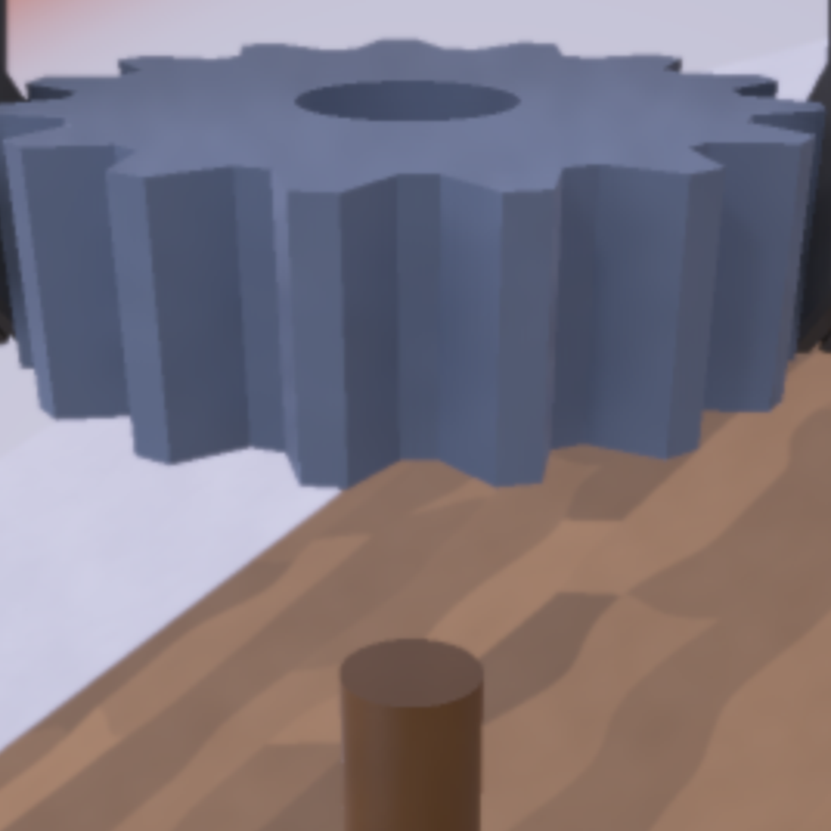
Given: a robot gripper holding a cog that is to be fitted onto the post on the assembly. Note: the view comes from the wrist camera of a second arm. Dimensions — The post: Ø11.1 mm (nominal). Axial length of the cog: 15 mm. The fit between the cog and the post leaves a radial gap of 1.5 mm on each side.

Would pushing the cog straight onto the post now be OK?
Yes. It's lined up and straight, so push it straight on.
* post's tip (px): (411, 671)
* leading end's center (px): (409, 345)
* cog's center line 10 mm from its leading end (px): (408, 190)
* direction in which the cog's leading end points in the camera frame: [0.00, 0.84, 0.55]
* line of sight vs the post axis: 62 deg
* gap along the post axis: 25.1 mm
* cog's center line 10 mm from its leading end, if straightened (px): (408, 190)
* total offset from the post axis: 0.5 mm
